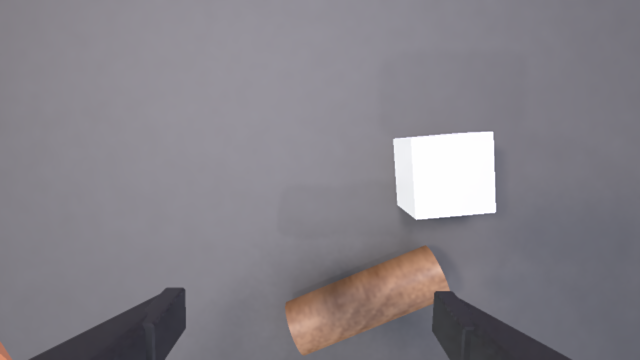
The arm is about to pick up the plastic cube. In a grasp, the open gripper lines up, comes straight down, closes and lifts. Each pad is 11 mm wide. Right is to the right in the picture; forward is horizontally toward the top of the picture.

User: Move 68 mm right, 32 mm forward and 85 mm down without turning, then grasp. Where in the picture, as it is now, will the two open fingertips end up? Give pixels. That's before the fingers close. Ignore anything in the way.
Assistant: (366, 176) and (508, 179)

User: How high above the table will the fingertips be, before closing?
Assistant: 6 mm

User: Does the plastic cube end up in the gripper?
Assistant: Yes.

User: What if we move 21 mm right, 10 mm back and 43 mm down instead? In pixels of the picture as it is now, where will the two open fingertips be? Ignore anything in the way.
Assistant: (269, 283) and (446, 285)

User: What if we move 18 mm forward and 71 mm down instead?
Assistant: (234, 208) and (387, 211)

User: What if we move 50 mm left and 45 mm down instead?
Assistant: (105, 260) and (284, 263)

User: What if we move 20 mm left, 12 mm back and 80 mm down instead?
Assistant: (202, 259) and (346, 262)

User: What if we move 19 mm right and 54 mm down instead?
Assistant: (269, 253) and (435, 255)

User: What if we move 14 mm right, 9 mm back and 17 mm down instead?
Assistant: (242, 309) and (455, 311)
